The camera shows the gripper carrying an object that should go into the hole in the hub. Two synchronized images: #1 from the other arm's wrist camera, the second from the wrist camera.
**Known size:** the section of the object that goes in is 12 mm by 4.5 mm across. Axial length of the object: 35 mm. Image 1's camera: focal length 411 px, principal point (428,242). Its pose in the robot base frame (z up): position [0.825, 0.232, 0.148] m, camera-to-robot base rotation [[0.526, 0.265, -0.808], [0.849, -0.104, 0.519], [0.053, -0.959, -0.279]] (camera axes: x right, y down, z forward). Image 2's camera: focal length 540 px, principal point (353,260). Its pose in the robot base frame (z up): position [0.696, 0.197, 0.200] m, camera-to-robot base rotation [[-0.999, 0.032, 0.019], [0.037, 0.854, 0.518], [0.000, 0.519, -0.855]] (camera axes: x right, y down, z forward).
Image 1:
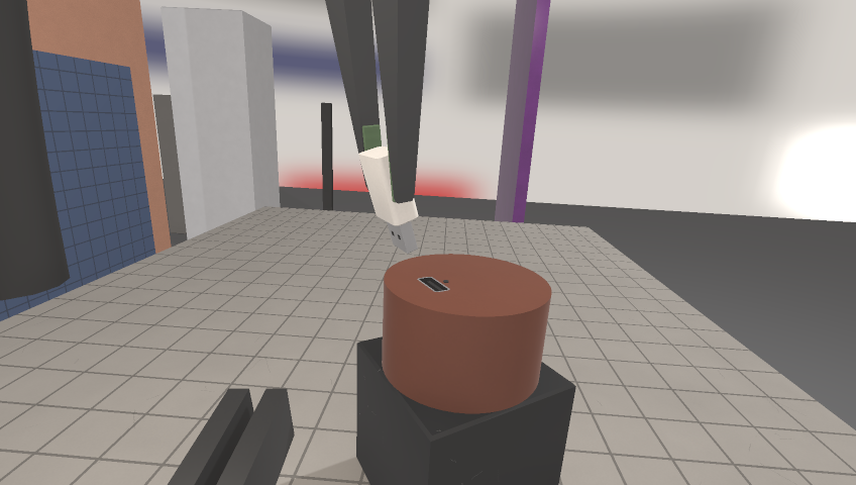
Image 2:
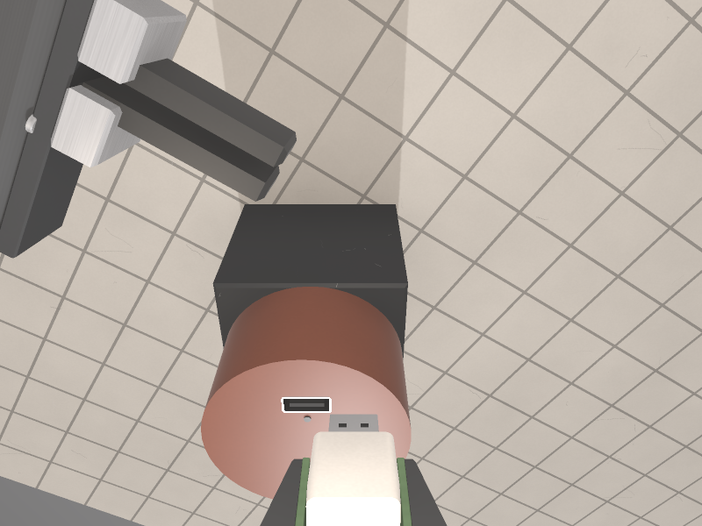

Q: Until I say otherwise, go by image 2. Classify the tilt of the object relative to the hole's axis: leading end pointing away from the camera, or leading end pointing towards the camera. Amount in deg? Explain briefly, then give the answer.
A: If it were straight, the object would be seen about 48° from end-on
It's seen about 30° from end-on
Its rear end leans 48 - 30 = 18° towards the camera, so its leading end points away from the camera
=> 18° away
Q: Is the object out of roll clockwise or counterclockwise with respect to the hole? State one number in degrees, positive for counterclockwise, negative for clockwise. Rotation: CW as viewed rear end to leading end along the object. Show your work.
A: Across its leading end, its midline runs from (330,421) to (377,421)
Matched to the hole, that would run from (330,421) to (377,421)
So it's rolled about 0°
=> 0
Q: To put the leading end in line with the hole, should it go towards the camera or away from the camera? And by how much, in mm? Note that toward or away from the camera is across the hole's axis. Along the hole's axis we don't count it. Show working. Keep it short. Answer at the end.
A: Image 2: leading end at (353,421), hole at (306,404)
Image 1: leading end at (405,246), hole at (433,284)
Let g be the gap along the axis, d the offset away from image 2's camera, and s the offset to the right in image 2
s ≈ 12.6 mm
In image 2 it looks 3.2 mm out along the axis: 0.72 g + 0.69 d - 0.04 s = 3.2
In image 1 it looks -10.9 mm across the axis (right is positive): 0.88 d - 0.47 s = -10.9
Solving: g = 10.6 mm, d = -5.7 mm
=> 5.7 mm away
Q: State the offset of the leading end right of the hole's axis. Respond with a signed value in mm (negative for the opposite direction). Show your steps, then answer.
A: Leading end at (353,421), hole at (306,404)
Gap along the axis ≈ 10.4 mm
Pushed straight in, it lands at (353,391)
Its miss has a component of 46.4 px right
Scale that way ≈ 3.68 px/mm
Offset = 46.4 / 3.68 = 12.6 mm
=> 12.6
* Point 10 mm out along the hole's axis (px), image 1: (434,256)
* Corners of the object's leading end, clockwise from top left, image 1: (392,244), (403,240), (418,249), (407,254)
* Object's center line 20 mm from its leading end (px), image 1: (391,195)
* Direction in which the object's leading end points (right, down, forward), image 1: [0.22, 0.88, 0.42]
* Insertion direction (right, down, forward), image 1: [-0.05, 0.96, 0.28]
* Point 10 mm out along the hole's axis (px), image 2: (303,433)
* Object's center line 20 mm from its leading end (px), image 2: (353,469)
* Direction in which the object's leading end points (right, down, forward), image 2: [0.00, -0.23, 0.97]
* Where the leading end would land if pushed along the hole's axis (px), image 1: (404,273)
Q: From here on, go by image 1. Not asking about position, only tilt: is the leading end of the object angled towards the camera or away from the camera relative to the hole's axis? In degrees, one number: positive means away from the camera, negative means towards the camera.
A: 9
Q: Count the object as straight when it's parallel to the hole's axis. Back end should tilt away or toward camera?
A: away
